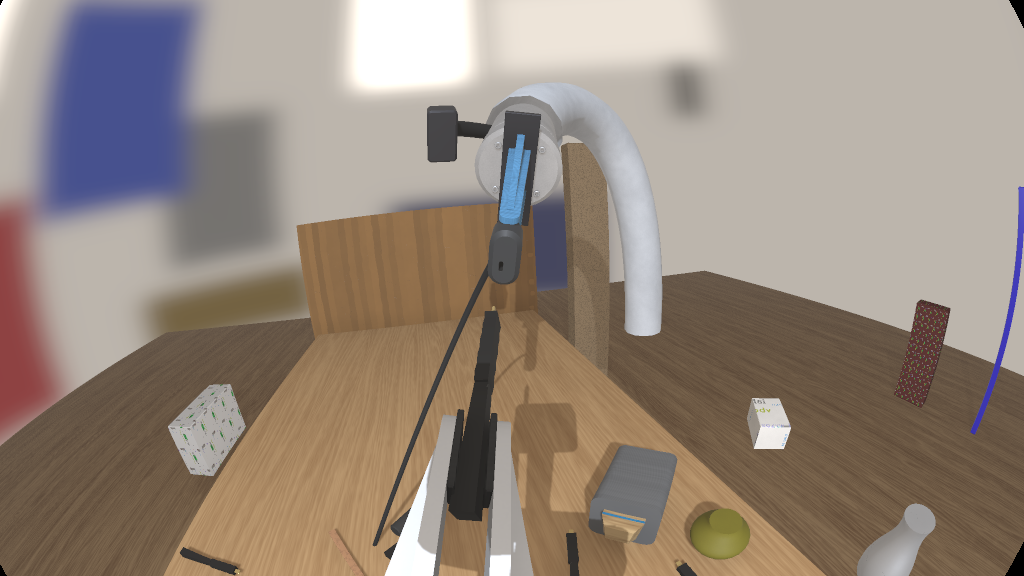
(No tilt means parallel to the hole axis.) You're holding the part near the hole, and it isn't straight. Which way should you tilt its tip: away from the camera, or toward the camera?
away
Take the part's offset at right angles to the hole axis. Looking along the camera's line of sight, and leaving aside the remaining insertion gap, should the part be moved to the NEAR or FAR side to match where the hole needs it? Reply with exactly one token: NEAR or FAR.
NEAR
